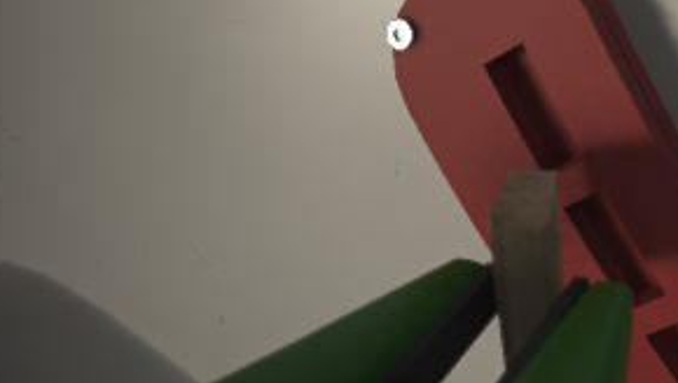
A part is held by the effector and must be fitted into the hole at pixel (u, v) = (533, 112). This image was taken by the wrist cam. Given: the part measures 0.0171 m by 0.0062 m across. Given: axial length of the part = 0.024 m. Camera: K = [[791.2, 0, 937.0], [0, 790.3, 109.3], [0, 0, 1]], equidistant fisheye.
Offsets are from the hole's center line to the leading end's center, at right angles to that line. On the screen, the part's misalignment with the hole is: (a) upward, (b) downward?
(b) downward
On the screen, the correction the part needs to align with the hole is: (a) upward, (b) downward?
(a) upward
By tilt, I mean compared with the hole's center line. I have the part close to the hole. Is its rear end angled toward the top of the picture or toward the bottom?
Top
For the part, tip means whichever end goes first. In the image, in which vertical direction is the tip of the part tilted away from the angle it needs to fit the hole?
Down
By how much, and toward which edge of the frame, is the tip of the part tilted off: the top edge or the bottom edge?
7.3° toward the bottom edge
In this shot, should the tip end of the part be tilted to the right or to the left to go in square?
It should be tilted to the right.
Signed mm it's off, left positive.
-1.8 mm
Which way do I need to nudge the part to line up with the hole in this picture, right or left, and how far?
Left, 1.8 mm
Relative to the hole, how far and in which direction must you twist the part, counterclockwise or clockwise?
Twist it 28.8° counterclockwise.
